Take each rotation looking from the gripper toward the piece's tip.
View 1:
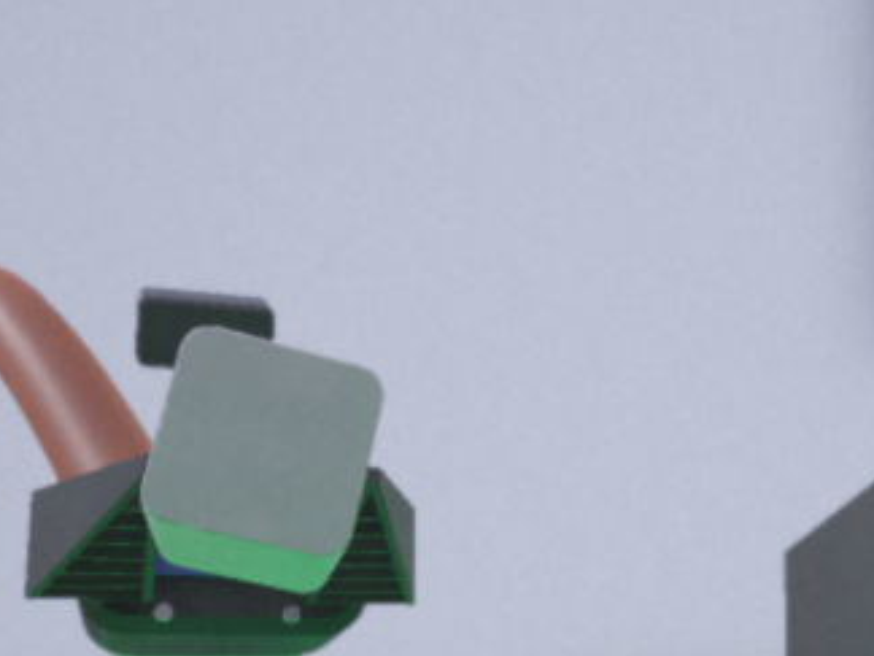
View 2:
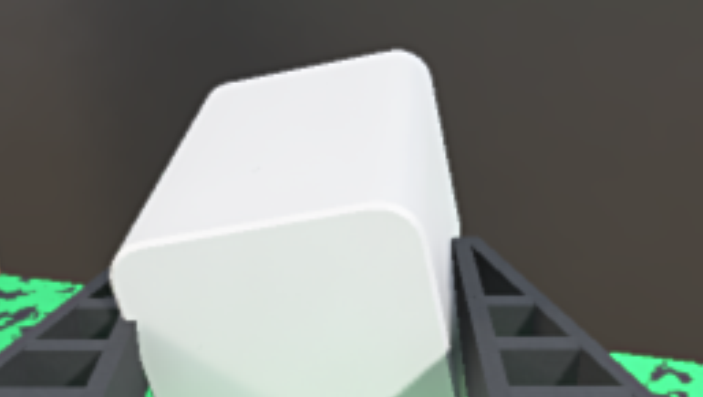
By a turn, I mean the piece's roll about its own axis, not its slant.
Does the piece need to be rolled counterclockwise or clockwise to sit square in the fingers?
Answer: clockwise

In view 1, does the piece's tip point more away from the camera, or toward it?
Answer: toward
